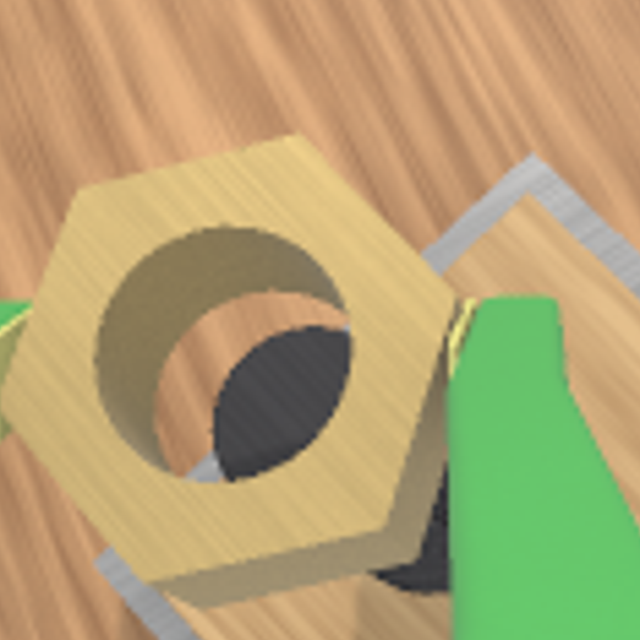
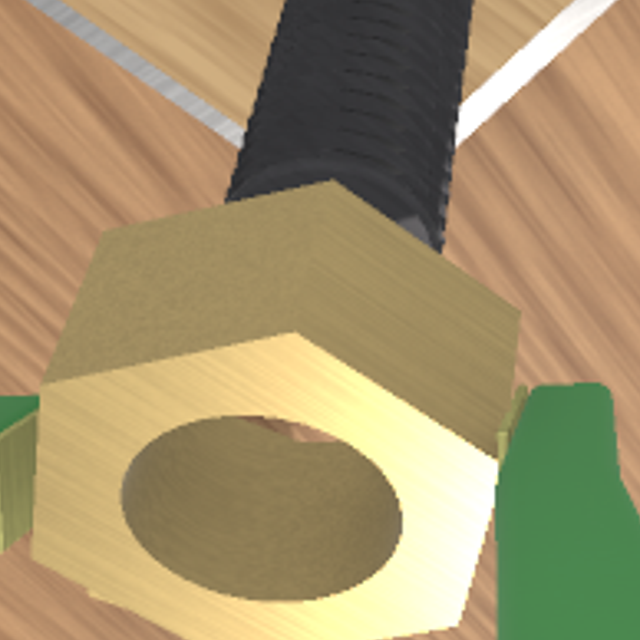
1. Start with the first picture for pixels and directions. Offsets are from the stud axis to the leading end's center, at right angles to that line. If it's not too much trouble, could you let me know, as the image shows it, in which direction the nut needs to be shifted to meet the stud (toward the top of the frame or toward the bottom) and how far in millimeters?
Toward the top of the frame, 1.3 mm
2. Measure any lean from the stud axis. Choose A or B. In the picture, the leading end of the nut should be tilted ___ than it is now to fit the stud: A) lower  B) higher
B
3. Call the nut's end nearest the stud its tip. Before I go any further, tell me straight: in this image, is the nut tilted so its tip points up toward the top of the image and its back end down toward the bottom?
No
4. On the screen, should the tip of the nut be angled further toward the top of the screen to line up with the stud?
Yes
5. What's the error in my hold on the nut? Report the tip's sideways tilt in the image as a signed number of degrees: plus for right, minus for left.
-2°
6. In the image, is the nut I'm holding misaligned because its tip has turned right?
No
